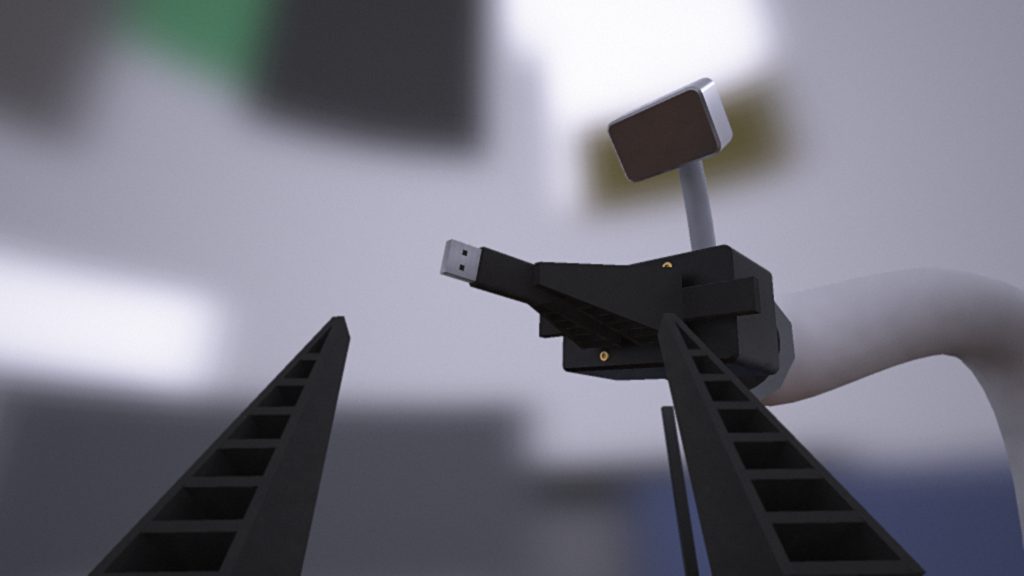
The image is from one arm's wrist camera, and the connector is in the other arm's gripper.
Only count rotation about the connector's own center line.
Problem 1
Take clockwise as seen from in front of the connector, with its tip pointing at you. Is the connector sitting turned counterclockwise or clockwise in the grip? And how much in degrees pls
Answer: 7° clockwise

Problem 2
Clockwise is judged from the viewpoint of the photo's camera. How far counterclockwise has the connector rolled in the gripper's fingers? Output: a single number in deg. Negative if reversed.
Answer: -7
